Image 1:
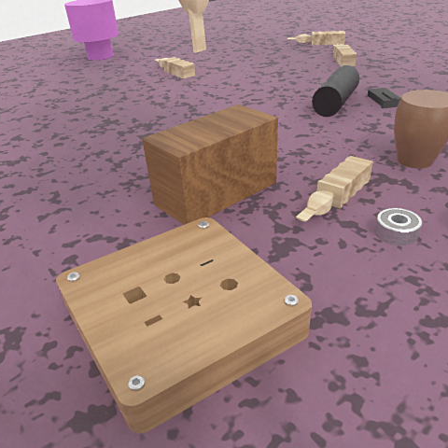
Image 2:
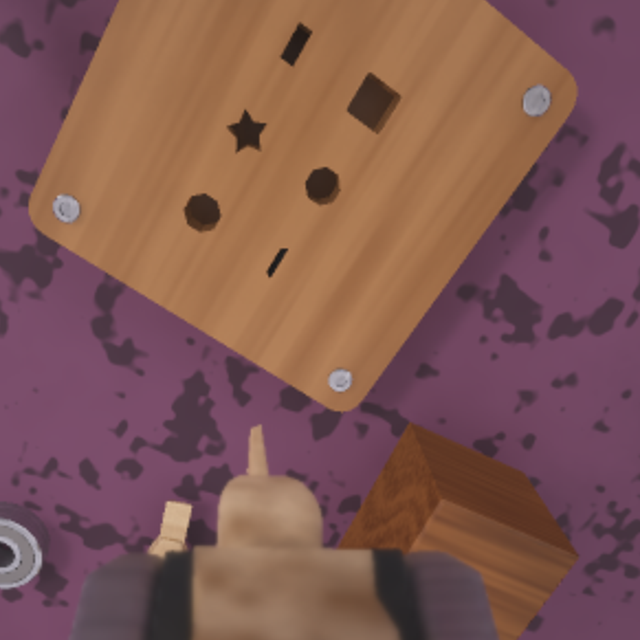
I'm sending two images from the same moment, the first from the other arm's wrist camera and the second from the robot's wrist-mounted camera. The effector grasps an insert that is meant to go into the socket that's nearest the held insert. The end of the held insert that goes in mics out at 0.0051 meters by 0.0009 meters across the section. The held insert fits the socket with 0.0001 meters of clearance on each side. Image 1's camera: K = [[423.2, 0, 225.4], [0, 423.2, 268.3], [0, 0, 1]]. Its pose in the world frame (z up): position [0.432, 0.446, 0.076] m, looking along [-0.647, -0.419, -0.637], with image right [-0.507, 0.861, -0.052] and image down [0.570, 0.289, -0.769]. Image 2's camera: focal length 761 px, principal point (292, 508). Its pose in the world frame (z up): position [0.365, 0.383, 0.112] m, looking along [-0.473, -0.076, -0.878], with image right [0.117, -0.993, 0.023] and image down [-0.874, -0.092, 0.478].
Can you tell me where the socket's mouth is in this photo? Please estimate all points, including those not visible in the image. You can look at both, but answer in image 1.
(206, 262)
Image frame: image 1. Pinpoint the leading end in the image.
(200, 50)
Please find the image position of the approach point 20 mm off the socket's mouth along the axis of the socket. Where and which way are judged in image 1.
(201, 212)
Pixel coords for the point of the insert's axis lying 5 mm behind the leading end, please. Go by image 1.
(197, 27)
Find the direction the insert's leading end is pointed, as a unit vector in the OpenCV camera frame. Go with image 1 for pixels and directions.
[0.10, 0.81, 0.57]
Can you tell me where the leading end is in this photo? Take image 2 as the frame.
(254, 449)
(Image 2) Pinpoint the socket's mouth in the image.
(276, 262)
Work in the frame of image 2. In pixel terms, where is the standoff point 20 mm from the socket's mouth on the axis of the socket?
(277, 290)
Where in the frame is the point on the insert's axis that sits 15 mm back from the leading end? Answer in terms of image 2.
(265, 547)
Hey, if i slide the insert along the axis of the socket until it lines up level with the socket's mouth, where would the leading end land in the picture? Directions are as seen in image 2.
(262, 285)
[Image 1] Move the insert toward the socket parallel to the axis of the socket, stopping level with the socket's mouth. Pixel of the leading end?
(217, 257)
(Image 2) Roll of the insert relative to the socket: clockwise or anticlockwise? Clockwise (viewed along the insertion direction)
anticlockwise
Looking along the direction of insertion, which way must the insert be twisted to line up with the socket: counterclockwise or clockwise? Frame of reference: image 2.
clockwise
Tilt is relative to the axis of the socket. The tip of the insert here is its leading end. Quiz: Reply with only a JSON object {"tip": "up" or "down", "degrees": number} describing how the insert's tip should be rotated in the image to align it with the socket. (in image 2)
{"tip": "down", "degrees": 3}
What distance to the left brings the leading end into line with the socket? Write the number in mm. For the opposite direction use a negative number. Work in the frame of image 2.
-2
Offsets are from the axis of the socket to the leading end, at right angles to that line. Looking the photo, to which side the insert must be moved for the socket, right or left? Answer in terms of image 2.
Right
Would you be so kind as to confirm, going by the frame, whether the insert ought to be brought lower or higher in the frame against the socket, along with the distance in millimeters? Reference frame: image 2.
Higher, 4 mm
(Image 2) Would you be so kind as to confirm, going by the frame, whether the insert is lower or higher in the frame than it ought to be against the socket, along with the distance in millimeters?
Lower, 4 mm
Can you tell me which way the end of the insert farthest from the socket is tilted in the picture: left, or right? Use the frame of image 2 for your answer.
Right
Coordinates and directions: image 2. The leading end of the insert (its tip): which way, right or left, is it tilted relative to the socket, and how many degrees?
Left, 4°
